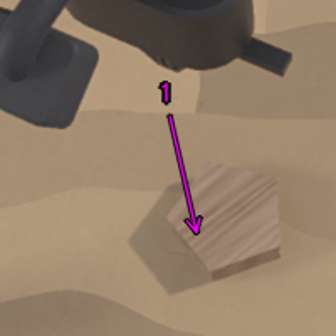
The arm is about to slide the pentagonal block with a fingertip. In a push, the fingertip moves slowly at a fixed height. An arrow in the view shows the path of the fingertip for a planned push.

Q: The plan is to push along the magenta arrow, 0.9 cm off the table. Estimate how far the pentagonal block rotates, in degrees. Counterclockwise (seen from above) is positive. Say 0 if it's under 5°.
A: 25
